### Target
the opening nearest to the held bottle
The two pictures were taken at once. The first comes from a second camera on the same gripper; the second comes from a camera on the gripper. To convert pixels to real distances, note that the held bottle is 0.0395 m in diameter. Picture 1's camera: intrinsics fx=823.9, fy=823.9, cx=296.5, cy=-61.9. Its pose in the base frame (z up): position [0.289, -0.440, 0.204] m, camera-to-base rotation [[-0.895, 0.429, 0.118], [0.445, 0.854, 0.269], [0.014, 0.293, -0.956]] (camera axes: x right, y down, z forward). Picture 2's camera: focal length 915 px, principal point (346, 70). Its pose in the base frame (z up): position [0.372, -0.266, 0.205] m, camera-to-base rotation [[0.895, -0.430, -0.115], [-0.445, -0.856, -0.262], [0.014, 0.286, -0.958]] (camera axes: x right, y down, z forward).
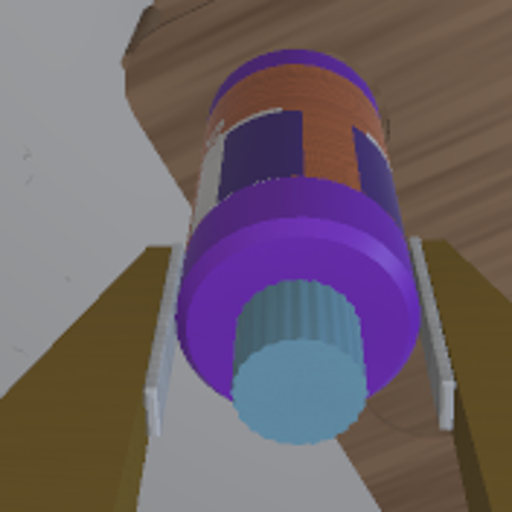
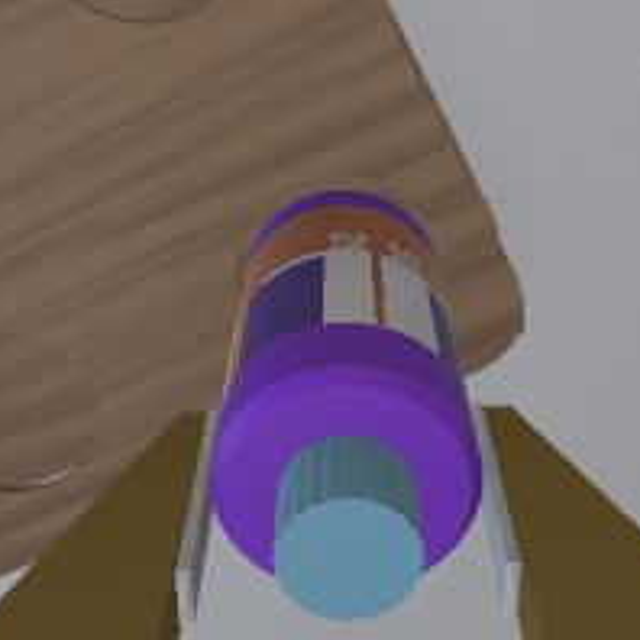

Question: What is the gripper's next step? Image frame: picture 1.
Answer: Shift the held bottle 1 mm right and 2 mm to the far side. Then slide it straight in.
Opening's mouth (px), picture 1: (300, 129)
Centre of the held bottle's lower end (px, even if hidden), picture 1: (293, 122)
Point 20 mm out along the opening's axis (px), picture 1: (302, 178)
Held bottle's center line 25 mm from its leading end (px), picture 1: (295, 185)
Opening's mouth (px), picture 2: (335, 264)
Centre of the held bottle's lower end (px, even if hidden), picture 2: (342, 273)
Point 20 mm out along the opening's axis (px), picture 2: (335, 316)
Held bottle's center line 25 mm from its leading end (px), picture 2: (343, 340)
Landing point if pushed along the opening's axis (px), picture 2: (342, 272)
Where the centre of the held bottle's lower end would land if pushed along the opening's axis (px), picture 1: (293, 122)
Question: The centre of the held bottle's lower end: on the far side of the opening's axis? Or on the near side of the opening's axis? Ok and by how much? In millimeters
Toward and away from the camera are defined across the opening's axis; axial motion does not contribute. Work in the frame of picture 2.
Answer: Far side, 2 mm
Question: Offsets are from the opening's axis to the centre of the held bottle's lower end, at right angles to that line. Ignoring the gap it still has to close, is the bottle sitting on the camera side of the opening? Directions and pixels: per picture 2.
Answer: No
